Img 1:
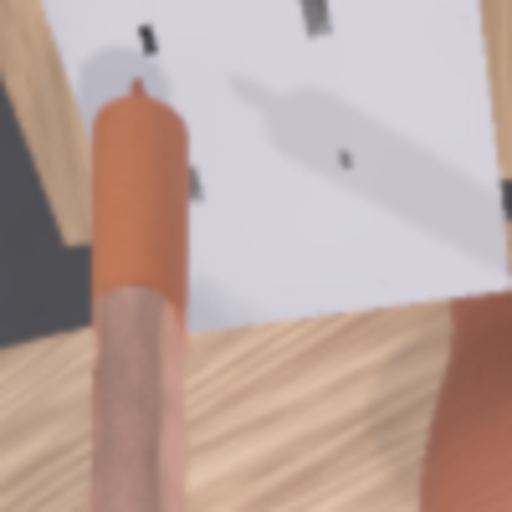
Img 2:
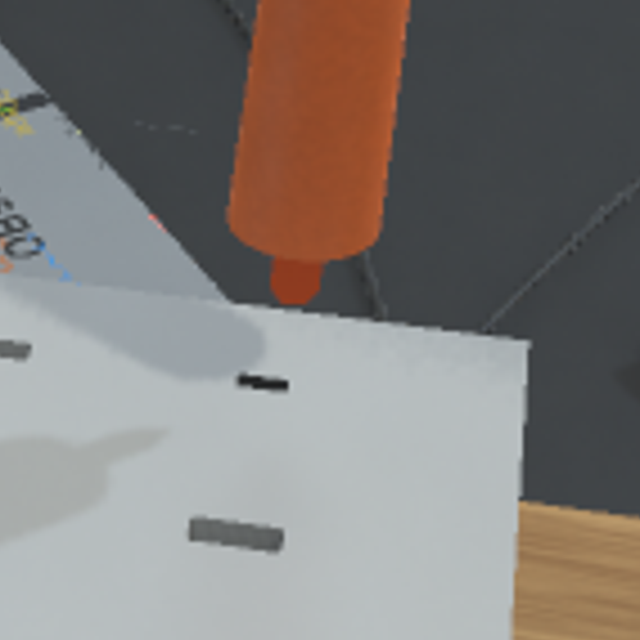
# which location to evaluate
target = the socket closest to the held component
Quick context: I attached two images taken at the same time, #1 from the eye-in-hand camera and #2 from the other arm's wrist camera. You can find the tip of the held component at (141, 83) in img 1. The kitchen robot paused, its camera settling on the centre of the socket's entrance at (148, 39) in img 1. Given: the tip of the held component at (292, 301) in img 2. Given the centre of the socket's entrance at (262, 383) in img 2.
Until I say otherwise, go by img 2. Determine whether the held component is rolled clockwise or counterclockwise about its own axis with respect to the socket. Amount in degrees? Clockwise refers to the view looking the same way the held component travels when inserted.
Can't tell exactly from this view: probably between 13° clockwise and 21° counterclockwise. A closer look or another angle would help.

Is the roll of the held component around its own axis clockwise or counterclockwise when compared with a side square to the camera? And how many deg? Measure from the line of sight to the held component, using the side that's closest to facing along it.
Unclear from this view: somewhere between 21° clockwise and 14° counterclockwise. I'd look again from closer, or from another side.

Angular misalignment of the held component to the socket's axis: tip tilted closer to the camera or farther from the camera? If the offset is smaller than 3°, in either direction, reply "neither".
neither
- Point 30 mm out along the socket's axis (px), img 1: (148, 264)
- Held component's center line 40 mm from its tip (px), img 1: (139, 424)
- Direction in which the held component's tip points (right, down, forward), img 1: [0.04, -0.69, 0.72]
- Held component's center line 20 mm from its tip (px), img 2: (324, 72)
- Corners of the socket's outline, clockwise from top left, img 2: (237, 373), (289, 380), (287, 393), (235, 386)
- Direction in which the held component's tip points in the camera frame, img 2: [0.00, 0.66, 0.75]
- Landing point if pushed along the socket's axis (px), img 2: (281, 382)
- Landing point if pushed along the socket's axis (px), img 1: (141, 29)
